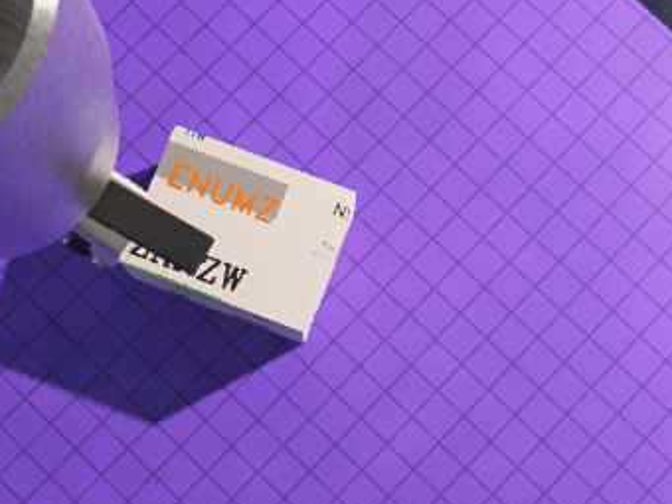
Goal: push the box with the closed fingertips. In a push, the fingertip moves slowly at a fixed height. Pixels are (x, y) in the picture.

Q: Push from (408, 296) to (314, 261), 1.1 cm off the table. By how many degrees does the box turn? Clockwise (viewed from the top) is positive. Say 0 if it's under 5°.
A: 0
